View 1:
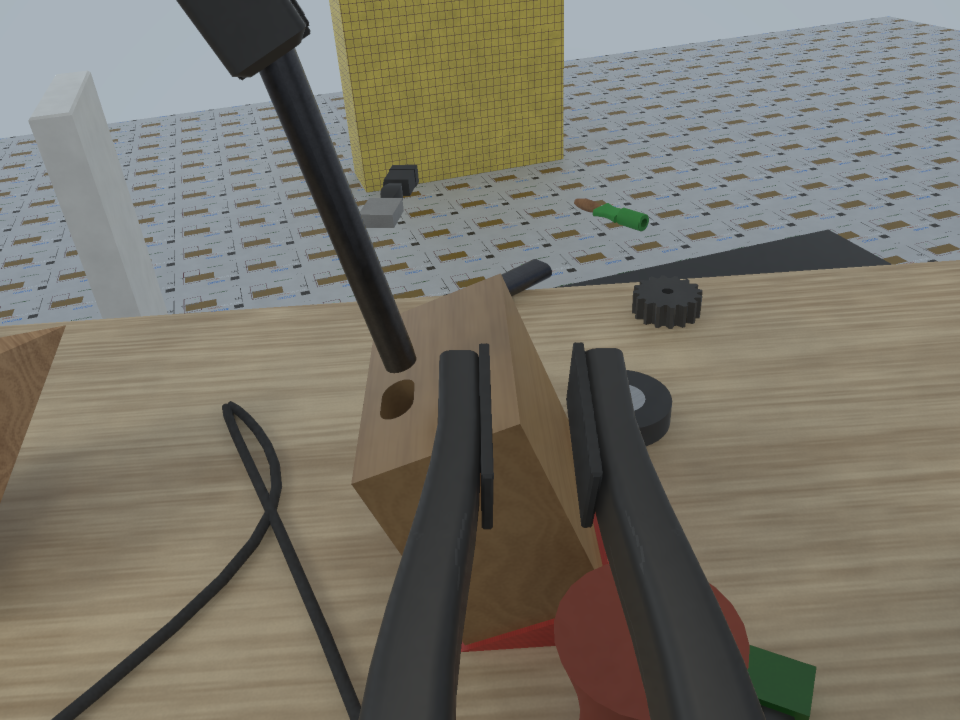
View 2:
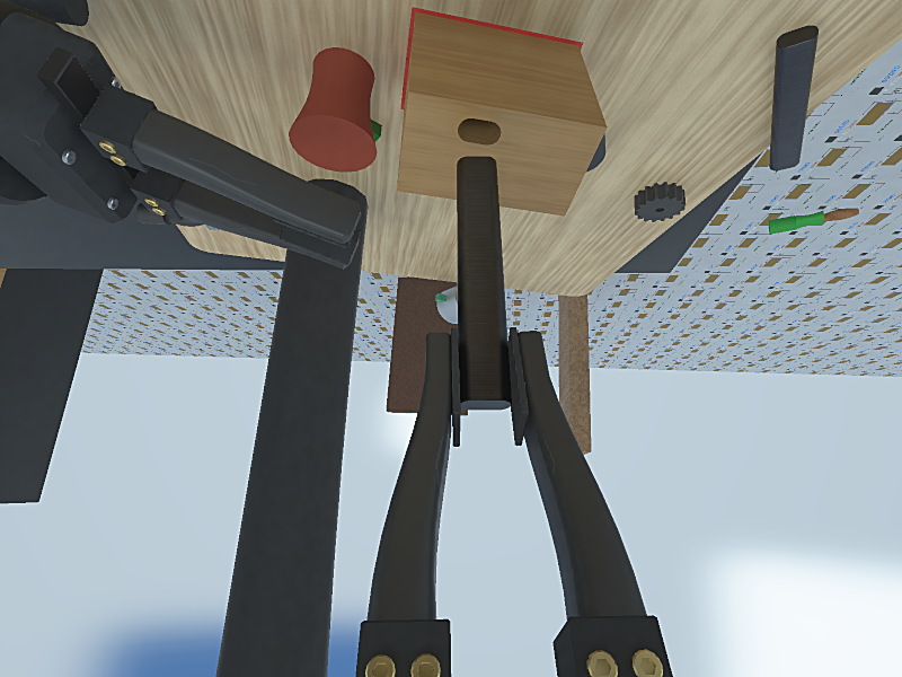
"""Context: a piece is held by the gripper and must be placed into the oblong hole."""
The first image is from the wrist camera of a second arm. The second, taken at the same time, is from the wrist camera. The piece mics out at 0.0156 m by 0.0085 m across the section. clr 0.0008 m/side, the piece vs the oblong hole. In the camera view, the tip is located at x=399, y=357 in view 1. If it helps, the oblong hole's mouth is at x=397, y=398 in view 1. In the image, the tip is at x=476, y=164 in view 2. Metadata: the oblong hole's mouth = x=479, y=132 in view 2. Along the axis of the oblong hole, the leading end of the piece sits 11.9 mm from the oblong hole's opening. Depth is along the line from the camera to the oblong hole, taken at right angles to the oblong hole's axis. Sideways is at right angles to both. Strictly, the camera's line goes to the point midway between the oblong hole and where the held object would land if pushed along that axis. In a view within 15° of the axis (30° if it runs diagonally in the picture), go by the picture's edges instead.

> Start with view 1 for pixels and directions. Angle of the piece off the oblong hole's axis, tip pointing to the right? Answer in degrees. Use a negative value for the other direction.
-7.0
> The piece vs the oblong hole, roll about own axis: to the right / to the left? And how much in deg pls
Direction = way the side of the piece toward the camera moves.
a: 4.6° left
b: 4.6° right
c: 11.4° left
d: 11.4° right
d
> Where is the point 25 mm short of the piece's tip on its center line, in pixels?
x=365, y=275
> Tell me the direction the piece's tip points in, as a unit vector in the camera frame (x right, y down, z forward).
[0.28, 0.81, 0.52]
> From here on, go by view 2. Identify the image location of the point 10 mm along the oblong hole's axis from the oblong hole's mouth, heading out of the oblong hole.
x=480, y=146
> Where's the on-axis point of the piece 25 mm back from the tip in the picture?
x=478, y=213
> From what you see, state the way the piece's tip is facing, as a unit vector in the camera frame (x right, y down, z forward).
[0.00, -0.88, 0.48]
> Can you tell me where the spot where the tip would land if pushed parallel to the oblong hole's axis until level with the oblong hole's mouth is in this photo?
x=475, y=146
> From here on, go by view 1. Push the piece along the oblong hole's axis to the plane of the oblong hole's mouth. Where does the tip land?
x=419, y=391
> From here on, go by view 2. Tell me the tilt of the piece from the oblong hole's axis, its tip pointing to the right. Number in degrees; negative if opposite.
1.2
